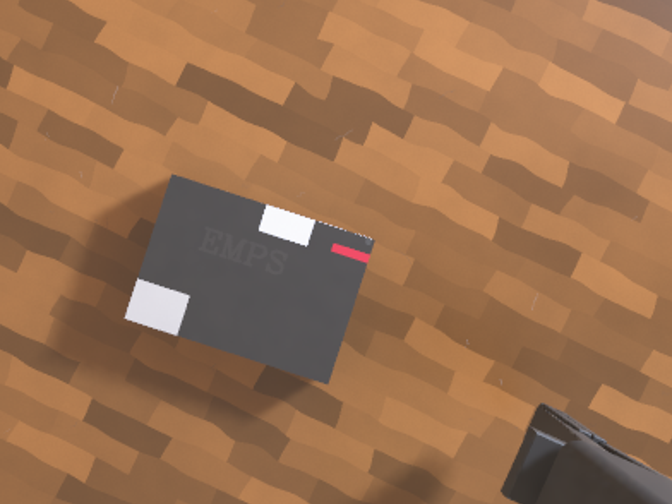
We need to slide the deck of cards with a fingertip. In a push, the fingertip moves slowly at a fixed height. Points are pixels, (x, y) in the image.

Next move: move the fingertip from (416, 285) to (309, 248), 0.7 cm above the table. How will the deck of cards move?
It slides, and turns counterclockwise by about 10° (seen from above).
